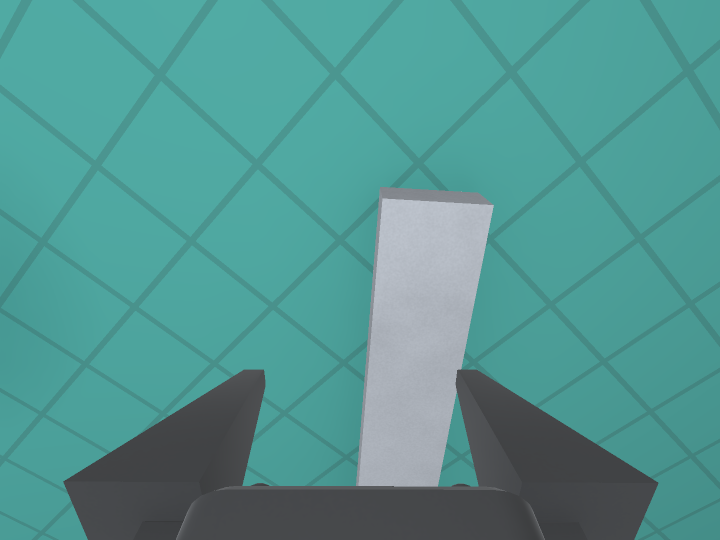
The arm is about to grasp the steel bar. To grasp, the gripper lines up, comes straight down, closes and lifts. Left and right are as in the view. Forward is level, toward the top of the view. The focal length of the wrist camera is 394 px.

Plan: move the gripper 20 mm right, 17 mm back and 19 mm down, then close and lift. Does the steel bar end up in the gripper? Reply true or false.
true
